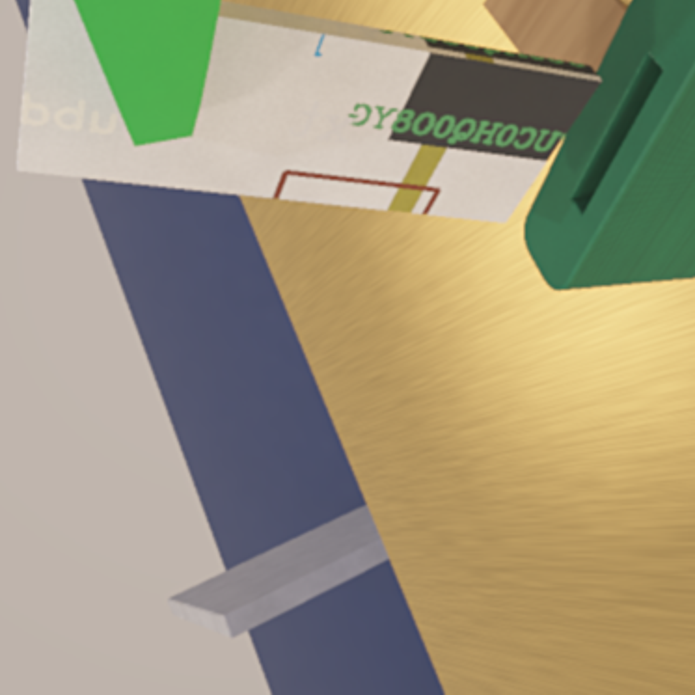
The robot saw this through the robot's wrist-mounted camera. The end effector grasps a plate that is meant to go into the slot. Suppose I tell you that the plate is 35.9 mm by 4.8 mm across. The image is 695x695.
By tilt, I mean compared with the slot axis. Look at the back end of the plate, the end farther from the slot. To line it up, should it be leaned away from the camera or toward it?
Away
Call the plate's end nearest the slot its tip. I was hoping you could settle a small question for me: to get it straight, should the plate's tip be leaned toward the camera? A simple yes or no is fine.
Yes
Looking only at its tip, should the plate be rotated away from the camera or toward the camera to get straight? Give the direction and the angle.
Toward the camera, 4°
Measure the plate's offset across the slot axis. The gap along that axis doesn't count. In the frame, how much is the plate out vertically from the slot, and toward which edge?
1 mm, toward the bottom edge
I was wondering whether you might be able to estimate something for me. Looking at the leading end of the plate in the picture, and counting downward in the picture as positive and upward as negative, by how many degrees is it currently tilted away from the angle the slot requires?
+9°
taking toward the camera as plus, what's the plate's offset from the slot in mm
-1 mm
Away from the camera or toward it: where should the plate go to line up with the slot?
Toward it
